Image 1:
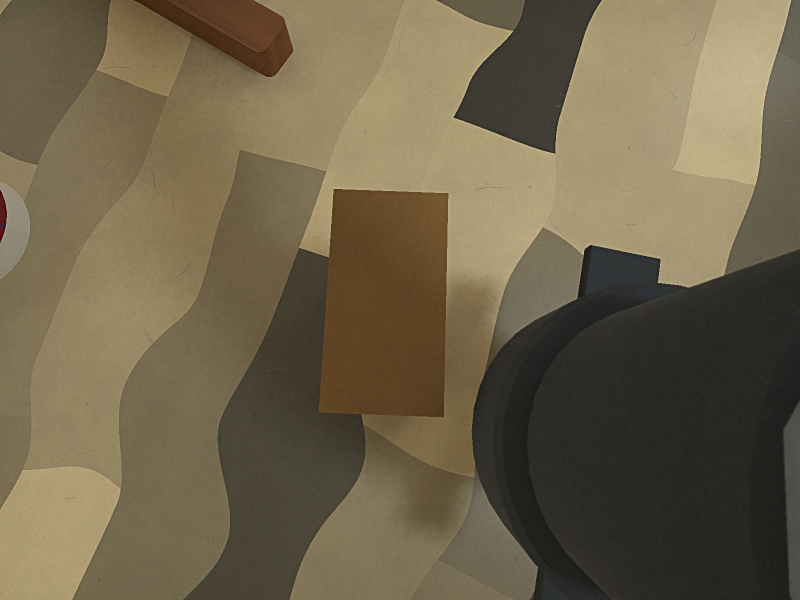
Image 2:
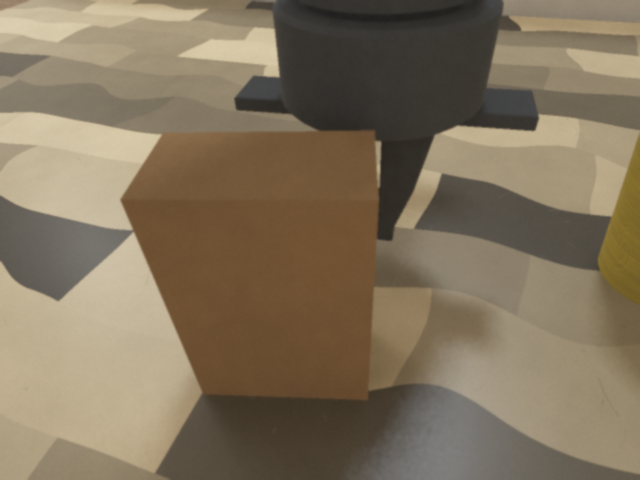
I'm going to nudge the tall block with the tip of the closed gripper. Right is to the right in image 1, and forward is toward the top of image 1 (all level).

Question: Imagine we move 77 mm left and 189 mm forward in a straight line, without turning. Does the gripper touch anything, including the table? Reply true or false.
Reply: true
